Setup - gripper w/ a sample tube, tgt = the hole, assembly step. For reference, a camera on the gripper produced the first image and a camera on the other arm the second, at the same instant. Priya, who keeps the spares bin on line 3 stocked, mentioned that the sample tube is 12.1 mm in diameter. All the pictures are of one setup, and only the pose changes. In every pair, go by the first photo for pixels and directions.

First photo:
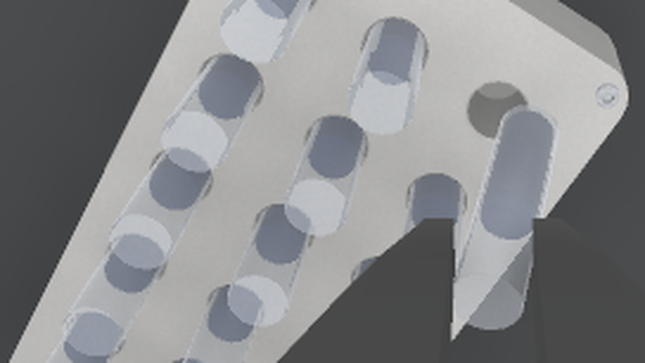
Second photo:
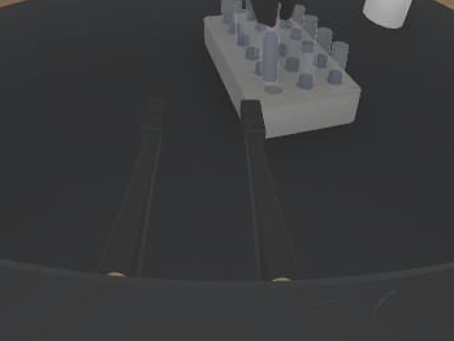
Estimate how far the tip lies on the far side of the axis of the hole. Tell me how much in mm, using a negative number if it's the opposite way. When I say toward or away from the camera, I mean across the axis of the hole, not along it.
-0.2
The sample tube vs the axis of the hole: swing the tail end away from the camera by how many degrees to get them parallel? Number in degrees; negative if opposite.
-8.7
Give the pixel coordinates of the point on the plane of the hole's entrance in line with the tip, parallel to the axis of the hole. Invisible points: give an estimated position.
(528, 110)

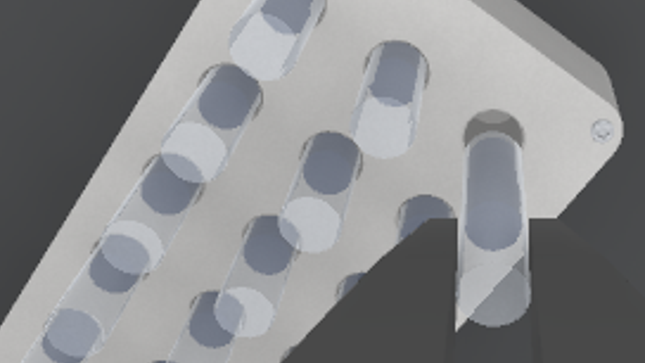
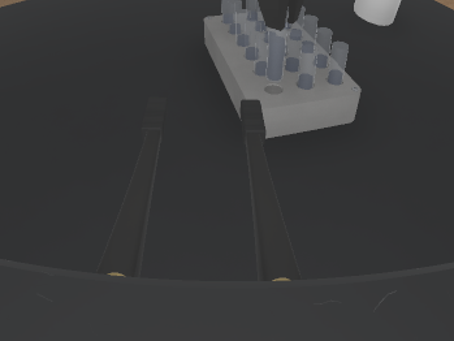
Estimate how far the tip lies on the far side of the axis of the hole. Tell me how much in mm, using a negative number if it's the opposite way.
0.0
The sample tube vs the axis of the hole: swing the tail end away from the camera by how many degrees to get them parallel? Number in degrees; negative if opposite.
0.0
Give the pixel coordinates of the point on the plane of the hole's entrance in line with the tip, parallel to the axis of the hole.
(493, 139)
